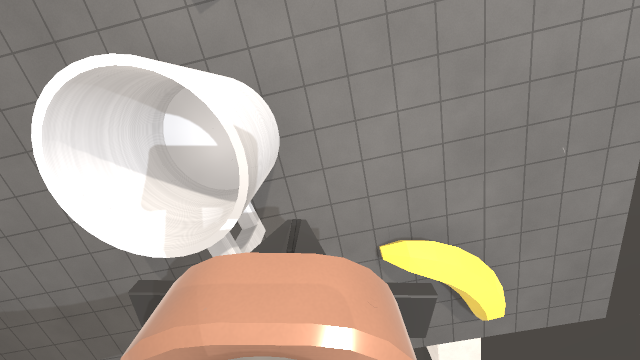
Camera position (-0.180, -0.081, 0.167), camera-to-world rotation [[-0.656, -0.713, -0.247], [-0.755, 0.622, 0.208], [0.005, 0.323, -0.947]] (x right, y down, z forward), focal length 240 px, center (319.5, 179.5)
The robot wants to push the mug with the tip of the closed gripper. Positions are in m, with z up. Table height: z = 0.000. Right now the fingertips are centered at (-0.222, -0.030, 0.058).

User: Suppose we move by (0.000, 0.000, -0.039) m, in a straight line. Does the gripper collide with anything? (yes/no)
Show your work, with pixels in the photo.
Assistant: Path of the gripper's tip: (297, 230) to (302, 200)
Height above the table: 0.058 m to 0.018 m
After 0.023 m, the body of the gripper hits the mug at (182, 254).
Answer: yes

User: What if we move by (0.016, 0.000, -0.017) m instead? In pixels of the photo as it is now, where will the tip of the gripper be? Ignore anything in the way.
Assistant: (280, 195)

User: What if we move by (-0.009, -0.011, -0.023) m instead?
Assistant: (324, 210)

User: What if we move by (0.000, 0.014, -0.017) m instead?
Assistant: (282, 229)

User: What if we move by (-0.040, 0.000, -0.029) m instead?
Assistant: (341, 247)

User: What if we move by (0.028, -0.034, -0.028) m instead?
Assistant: (312, 137)

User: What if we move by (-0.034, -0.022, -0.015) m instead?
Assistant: (366, 233)
